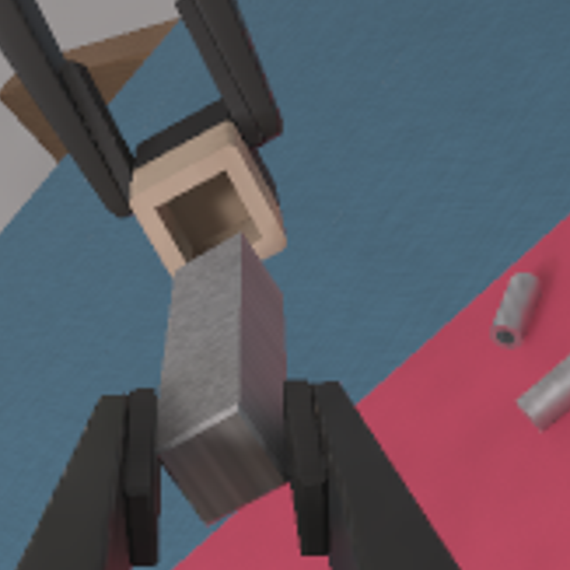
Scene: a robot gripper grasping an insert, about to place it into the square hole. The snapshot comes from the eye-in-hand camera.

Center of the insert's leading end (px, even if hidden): (229, 281)
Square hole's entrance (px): (209, 223)
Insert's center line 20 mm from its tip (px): (226, 354)
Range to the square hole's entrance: 17.6 cm
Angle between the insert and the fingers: 2.7 degrees
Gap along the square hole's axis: 11.2 mm
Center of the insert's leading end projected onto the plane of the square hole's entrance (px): (226, 249)
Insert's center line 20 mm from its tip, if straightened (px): (235, 350)

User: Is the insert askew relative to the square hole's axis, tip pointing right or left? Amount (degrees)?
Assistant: 2.5 degrees right

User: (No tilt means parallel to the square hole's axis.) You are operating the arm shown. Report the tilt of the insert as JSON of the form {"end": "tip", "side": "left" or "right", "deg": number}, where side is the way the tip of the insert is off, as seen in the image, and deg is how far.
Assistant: {"end": "tip", "side": "right", "deg": 2.5}

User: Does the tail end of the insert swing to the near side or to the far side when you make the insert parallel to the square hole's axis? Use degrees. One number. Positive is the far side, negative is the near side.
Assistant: -1.0

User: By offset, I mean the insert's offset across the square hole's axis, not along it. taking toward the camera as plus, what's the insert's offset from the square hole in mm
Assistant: -3.2 mm

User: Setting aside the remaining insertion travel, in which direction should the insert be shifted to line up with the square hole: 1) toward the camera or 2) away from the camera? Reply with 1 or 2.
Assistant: 1

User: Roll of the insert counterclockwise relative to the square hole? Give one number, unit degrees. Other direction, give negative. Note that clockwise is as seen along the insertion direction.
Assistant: +3.8

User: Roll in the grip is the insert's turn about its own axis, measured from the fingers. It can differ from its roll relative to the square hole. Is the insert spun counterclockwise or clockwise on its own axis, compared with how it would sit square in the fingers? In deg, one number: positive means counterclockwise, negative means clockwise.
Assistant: +29.0
